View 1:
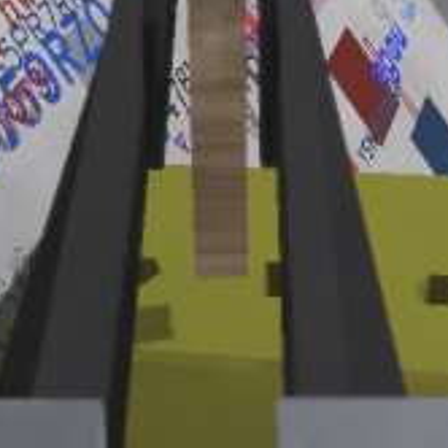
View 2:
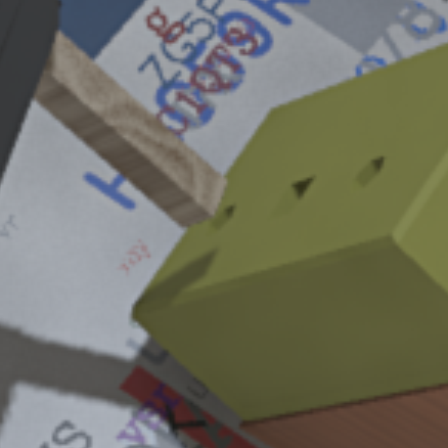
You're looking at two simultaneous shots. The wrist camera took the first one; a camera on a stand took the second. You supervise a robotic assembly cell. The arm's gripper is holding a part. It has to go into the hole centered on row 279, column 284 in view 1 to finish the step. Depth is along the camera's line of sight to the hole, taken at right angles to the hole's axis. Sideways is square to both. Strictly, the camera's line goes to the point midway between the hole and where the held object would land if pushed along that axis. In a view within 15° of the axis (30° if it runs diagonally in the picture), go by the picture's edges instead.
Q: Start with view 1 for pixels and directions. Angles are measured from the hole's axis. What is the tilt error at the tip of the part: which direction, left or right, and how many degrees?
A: Left, 6°
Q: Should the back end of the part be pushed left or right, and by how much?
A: Left, 6°
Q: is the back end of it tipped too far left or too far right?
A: right
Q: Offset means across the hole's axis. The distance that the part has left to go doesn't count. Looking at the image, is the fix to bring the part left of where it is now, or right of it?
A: The fix is to bring it right.
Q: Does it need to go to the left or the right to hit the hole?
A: right
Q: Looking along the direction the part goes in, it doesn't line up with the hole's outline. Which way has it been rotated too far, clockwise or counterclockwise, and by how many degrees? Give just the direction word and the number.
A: counterclockwise 14
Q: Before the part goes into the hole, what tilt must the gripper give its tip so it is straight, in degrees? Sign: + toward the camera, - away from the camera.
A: +8°
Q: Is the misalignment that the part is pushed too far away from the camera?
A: No
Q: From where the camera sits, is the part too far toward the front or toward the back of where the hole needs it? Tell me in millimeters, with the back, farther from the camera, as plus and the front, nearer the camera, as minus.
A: -6 mm
